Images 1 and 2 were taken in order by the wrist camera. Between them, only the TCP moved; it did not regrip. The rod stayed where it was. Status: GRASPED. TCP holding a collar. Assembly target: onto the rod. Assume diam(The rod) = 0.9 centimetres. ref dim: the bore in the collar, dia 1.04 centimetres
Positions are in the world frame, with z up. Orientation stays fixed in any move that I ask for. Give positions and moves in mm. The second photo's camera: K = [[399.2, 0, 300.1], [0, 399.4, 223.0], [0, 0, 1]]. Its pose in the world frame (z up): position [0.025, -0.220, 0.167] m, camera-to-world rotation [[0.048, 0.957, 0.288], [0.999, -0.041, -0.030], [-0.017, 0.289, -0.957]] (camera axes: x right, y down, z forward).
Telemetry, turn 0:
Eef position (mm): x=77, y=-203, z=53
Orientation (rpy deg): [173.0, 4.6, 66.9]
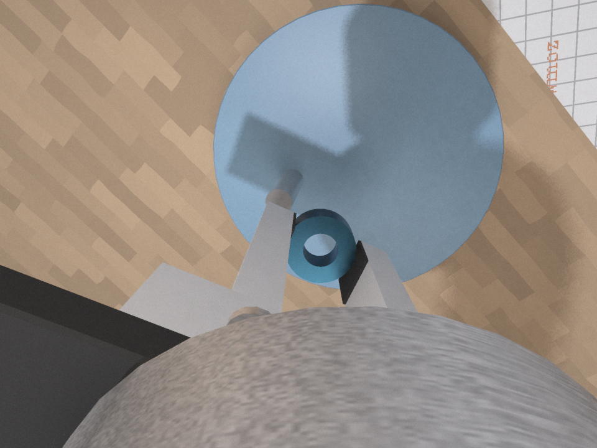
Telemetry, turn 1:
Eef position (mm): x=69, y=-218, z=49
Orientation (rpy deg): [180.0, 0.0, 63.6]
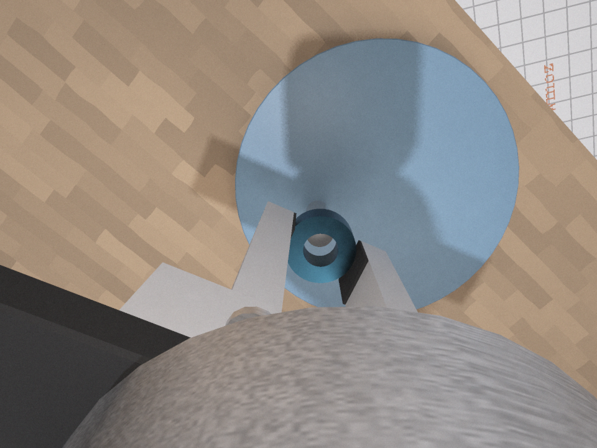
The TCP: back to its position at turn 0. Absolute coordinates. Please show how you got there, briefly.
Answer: Now at x=69, y=-218, z=49
Move by x=8, y=15, z=4
x: 69 + 8 = 77
y: -218 + 15 = -203
z: 49 + 4 = 53
Answer: x=77, y=-203, z=53

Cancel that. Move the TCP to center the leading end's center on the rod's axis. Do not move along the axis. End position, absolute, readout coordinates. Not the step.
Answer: x=68, y=-218, z=49

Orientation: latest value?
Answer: [180.0, 0.0, 63.6]
